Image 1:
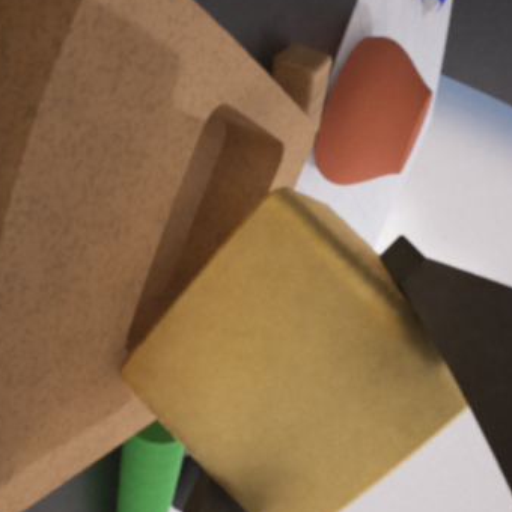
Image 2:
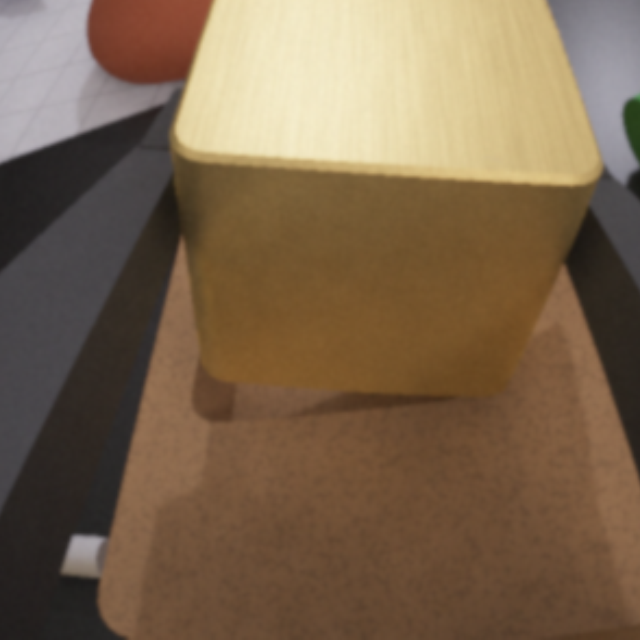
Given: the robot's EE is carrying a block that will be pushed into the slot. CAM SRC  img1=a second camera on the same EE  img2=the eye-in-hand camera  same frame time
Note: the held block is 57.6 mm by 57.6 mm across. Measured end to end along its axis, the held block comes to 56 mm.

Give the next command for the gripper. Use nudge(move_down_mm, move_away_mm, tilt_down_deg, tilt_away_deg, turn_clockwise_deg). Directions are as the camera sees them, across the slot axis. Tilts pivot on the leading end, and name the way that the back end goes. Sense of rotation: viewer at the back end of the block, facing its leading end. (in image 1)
nudge(-8.9, 2.1, -20, -3, 0)
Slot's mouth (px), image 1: (216, 233)
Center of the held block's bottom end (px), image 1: (232, 278)
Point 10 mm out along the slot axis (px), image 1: (249, 248)
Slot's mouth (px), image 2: (335, 291)
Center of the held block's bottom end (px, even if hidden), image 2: (360, 270)
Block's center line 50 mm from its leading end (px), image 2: (384, 71)
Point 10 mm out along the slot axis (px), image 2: (322, 262)
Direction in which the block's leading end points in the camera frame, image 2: [0.00, 0.76, 0.65]
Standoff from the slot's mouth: 9.8 mm
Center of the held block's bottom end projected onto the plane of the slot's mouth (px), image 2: (372, 299)
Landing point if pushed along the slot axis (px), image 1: (199, 263)
